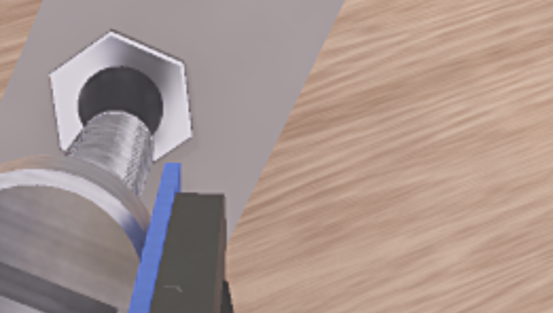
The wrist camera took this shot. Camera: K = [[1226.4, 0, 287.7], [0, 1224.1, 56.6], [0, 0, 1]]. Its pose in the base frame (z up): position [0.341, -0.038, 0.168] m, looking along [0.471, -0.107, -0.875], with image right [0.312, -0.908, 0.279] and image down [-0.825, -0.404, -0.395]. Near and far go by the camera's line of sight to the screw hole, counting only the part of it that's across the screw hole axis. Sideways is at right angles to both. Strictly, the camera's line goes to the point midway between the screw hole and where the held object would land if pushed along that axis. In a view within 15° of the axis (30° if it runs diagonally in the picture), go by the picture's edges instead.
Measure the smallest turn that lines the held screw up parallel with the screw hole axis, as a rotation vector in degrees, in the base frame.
[1, -8, 1]

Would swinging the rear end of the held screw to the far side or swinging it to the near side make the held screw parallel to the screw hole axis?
Far side

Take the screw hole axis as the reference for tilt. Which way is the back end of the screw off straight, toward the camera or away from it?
Toward the camera, by 8°.

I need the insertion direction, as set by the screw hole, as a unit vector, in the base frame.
[0.67, 0.00, -0.75]

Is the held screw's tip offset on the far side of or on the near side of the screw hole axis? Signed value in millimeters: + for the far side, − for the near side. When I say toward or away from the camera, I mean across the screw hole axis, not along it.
5.6

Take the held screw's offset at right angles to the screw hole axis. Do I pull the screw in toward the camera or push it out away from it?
Pull it in toward the camera, 5.6 mm.

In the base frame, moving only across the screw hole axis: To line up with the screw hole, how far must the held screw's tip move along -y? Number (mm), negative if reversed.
-1.9

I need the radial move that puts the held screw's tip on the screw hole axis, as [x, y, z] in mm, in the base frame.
[4.1, 1.9, 3.7]

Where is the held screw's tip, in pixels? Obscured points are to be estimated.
x=115, y=148

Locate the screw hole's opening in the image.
x=120, y=107

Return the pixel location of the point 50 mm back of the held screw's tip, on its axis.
x=68, y=232

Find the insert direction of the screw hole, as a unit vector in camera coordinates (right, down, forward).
[0.00, -0.25, 0.97]

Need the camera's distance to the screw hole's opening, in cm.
18.8 cm

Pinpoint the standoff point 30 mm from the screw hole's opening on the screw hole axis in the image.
x=89, y=176

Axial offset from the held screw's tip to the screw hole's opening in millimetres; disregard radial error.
2.3 mm

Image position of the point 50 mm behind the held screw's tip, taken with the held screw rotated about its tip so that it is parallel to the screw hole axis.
x=55, y=294

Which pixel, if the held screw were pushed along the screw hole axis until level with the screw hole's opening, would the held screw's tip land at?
x=117, y=144

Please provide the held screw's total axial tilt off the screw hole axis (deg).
9 deg
